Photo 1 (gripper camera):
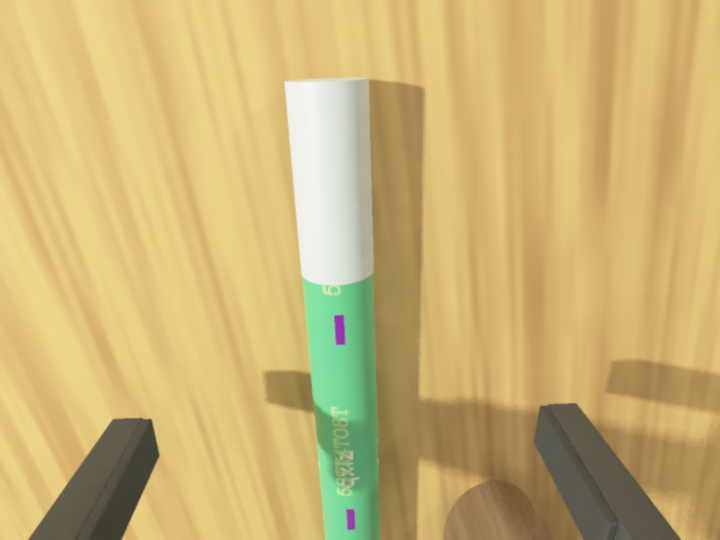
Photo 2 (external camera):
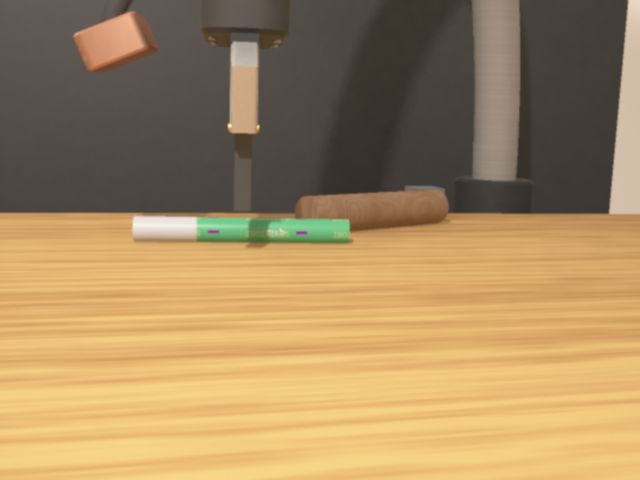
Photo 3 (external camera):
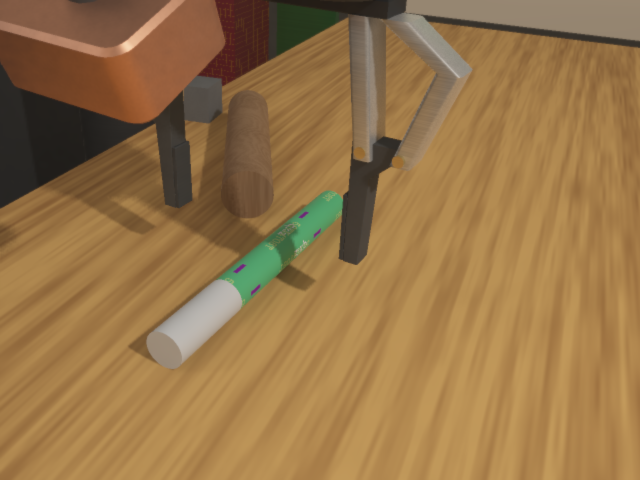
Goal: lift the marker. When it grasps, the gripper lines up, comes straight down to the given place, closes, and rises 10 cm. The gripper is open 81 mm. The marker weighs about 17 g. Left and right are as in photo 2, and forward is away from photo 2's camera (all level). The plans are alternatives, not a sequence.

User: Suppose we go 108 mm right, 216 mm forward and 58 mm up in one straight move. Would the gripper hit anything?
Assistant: No

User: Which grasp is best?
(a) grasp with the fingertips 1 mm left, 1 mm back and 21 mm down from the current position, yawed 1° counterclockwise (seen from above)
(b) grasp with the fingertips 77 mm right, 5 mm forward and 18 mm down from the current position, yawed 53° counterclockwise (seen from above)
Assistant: (a)

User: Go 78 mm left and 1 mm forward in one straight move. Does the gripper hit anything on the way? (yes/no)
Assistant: no

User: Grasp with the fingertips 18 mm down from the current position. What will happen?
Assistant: It's held firmly, and lifts cleanly.

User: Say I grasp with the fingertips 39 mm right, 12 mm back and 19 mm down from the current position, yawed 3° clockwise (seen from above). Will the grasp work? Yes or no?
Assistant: Yes

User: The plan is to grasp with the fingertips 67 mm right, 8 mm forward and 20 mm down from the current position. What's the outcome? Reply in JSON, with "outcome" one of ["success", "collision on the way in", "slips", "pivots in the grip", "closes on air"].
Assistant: {"outcome": "collision on the way in"}

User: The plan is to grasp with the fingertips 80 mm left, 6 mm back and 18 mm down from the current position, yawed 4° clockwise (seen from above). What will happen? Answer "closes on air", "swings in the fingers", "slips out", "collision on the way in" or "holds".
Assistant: closes on air
